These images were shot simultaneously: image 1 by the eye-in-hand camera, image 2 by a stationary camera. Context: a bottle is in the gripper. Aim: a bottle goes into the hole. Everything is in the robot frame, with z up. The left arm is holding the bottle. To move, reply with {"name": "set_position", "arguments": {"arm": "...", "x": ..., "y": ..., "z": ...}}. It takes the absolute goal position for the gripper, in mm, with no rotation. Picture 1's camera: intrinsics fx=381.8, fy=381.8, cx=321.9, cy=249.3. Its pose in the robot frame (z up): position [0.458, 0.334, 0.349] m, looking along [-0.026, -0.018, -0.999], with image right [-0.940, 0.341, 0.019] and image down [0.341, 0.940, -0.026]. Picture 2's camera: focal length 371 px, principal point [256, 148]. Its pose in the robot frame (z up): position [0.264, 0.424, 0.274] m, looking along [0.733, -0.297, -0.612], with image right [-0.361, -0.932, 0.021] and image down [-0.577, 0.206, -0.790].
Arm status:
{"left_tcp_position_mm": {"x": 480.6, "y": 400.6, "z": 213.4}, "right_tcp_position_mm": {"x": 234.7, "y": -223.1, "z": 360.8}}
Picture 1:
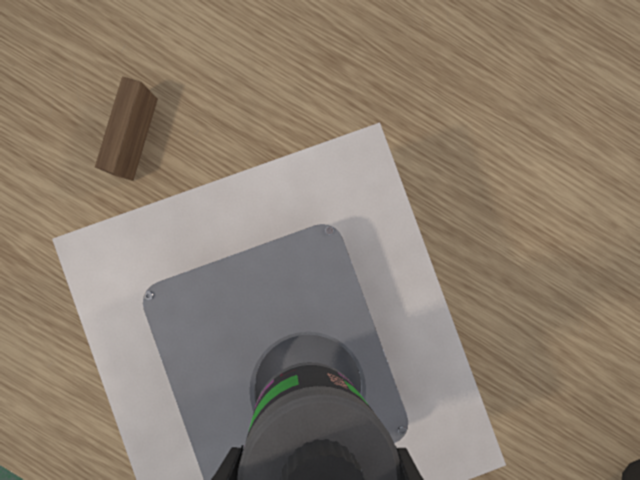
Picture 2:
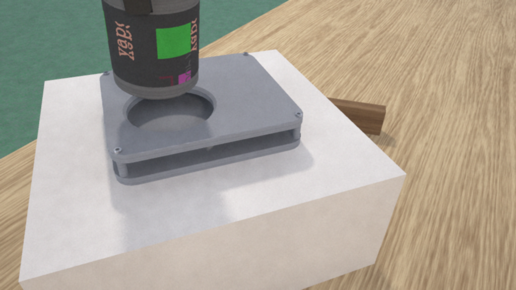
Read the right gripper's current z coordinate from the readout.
360.8 mm

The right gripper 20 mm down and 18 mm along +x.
{"name": "set_position", "arguments": {"arm": "right", "x": 252.7, "y": -223.1, "z": 340.8}}
